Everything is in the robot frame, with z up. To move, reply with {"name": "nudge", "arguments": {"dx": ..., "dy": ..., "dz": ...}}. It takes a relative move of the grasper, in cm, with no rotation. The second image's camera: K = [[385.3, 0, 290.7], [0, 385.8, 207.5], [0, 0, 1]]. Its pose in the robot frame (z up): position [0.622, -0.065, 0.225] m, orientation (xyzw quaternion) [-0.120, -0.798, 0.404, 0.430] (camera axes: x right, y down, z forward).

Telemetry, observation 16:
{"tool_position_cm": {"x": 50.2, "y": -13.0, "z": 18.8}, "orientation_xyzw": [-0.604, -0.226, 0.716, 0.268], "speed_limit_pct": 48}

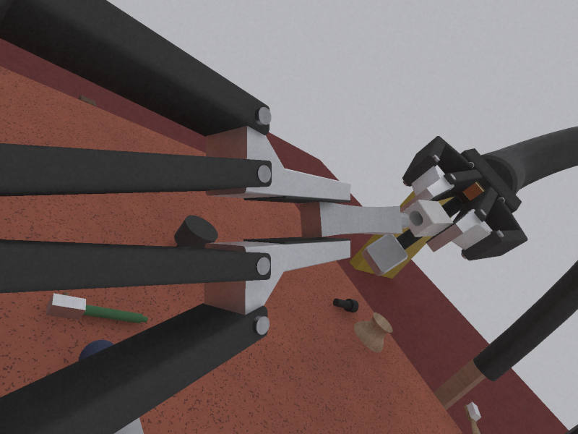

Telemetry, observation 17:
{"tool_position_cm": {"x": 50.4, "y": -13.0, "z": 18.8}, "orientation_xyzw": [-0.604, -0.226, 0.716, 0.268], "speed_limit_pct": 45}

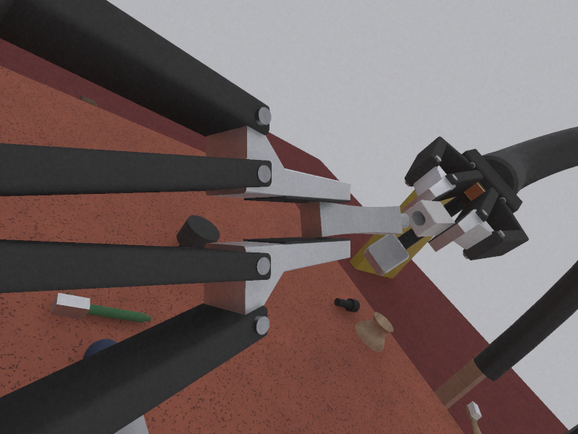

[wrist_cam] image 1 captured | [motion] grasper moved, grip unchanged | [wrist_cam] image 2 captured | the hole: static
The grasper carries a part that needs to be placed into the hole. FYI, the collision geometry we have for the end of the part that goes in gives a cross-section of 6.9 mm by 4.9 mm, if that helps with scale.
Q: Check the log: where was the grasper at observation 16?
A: {"x": 50.2, "y": -13.0, "z": 18.8}
